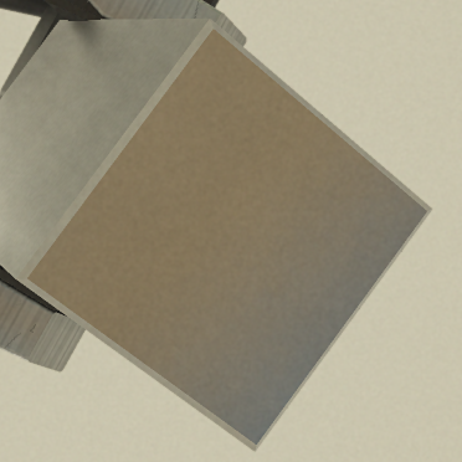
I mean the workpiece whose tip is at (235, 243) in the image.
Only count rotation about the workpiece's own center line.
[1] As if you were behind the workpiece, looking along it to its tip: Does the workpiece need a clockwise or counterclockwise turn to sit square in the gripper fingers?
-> Clockwise
